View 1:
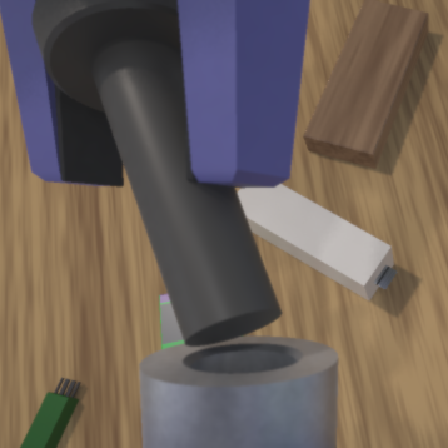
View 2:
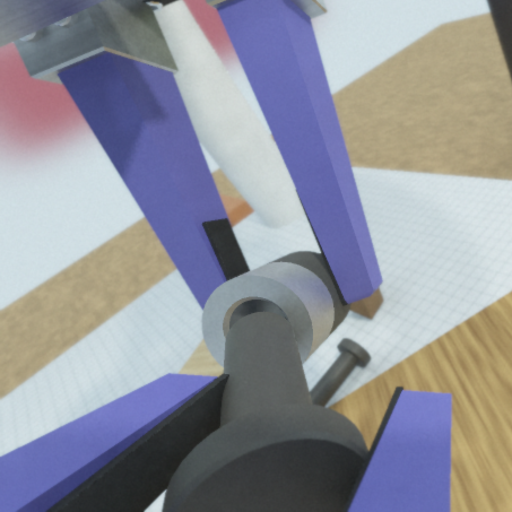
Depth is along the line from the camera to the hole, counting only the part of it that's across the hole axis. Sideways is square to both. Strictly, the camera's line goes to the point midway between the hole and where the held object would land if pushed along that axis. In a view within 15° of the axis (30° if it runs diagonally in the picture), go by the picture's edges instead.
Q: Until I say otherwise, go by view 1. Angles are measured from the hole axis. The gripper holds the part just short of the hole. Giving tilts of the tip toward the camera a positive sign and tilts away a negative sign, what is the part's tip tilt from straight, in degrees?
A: +25°

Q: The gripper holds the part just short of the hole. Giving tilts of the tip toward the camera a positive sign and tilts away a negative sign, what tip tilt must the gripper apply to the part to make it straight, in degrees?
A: -25°

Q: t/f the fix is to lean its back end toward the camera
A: true

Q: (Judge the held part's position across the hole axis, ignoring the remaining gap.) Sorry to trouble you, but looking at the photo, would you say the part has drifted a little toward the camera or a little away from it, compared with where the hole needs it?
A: away

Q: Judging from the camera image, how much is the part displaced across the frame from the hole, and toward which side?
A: 1 mm toward the left

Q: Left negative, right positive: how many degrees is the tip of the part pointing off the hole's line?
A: 17°

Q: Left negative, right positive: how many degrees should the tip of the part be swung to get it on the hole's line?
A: -17°
